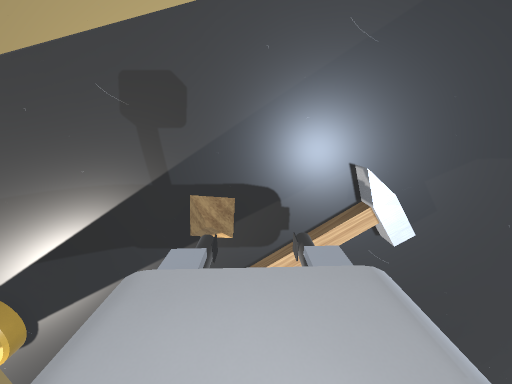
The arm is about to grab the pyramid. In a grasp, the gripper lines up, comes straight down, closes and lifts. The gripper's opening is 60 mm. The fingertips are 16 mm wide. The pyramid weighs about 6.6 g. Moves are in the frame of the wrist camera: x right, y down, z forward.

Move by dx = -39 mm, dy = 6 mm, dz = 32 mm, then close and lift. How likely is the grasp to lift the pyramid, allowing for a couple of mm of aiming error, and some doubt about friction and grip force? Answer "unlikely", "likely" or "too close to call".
unlikely
